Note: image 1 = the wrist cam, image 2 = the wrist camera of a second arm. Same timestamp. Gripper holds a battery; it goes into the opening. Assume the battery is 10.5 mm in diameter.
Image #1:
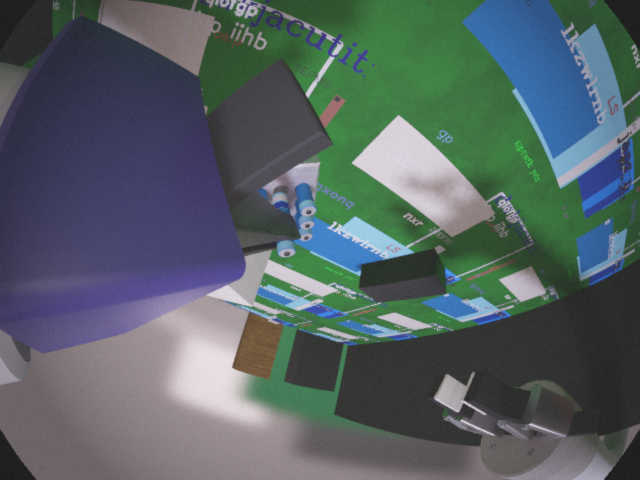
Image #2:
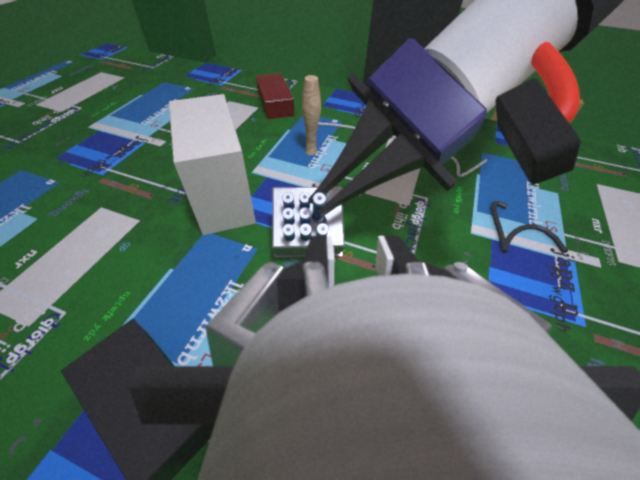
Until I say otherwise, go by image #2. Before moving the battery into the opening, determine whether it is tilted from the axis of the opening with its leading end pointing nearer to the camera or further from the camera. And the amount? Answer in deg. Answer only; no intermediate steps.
2° nearer
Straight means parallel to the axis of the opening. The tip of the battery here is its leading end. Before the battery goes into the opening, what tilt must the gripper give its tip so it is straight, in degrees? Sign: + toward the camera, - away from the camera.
-2°
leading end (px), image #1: (279, 197)
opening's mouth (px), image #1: (281, 191)
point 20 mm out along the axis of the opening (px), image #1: (285, 213)
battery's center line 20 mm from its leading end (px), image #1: (282, 220)
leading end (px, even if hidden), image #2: (317, 217)
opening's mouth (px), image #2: (321, 219)
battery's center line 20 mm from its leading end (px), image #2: (318, 209)
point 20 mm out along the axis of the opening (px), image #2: (322, 212)
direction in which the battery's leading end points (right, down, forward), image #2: [-0.04, 0.29, 0.96]
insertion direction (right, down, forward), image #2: [-0.04, 0.25, 0.97]
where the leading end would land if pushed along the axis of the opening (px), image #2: (317, 218)
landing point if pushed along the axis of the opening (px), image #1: (279, 194)
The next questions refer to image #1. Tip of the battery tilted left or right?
Right
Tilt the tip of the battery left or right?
Left
